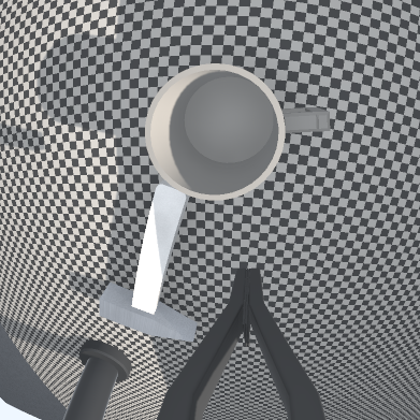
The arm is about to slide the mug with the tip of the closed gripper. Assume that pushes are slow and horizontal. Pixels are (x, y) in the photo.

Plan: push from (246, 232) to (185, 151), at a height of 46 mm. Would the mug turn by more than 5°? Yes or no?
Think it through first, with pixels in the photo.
In the photo, it goes mostly up.
The center of mass is at (231, 123).
The push's line passes left of the center of mass.
Pushing up, left of the center of mass, turns it clockwise.
Answer: Yes
